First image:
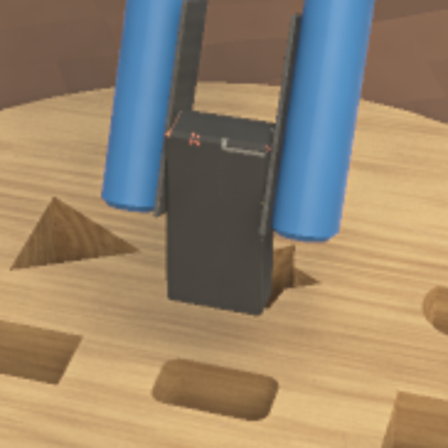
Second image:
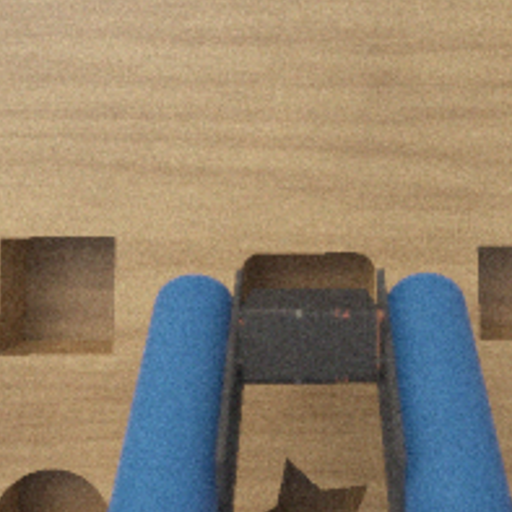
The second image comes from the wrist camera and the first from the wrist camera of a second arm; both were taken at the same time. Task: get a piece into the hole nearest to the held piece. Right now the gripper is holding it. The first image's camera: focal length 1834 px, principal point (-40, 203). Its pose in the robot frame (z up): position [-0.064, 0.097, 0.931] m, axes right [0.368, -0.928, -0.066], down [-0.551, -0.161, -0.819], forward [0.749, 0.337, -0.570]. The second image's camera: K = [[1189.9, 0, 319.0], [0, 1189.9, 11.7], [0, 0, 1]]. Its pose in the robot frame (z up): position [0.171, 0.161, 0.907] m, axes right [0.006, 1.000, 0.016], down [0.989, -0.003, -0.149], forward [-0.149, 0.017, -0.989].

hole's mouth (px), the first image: (214, 389)
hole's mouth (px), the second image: (308, 293)
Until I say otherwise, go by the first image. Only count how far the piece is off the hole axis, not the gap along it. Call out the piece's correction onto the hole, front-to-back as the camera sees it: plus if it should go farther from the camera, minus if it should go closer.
-1.6 mm
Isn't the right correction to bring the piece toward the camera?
Yes
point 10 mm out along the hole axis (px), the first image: (215, 347)
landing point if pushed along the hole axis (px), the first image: (217, 383)
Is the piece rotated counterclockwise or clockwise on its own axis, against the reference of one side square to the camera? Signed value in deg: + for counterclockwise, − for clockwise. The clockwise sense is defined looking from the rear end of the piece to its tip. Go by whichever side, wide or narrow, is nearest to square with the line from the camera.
-14
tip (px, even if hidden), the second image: (308, 317)
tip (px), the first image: (219, 296)
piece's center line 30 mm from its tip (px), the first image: (221, 157)
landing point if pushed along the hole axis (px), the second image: (307, 304)
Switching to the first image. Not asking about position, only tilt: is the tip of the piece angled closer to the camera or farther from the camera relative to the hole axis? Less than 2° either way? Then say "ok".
ok
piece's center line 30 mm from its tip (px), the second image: (310, 341)
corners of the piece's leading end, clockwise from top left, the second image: (254, 293), (362, 292), (363, 341), (254, 342)
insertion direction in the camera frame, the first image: [0.07, 0.82, 0.57]
